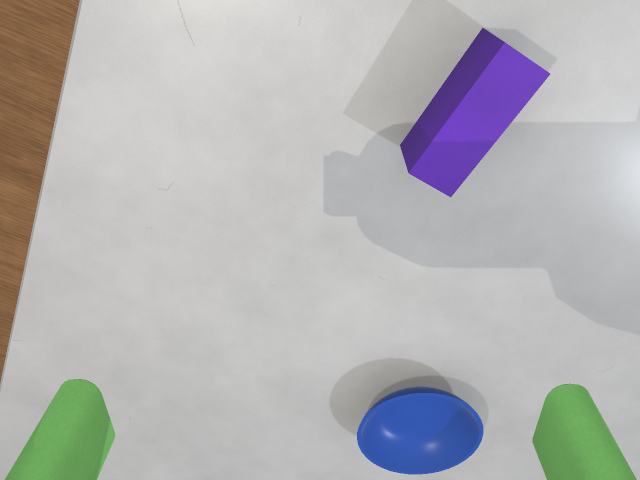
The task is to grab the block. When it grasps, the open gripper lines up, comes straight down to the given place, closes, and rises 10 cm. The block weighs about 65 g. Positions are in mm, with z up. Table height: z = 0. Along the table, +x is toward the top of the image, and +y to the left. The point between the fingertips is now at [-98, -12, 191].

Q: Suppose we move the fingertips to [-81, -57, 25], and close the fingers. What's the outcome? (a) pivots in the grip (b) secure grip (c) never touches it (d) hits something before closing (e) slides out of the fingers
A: b

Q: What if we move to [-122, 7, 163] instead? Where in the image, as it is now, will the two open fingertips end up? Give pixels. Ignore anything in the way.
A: [98, 389] and [424, 392]

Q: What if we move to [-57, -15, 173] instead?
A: [114, 221] and [563, 222]

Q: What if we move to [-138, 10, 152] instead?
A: [114, 394] and [406, 397]

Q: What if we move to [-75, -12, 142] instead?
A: [155, 224] and [496, 225]

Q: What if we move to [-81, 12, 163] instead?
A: [44, 281] and [421, 283]
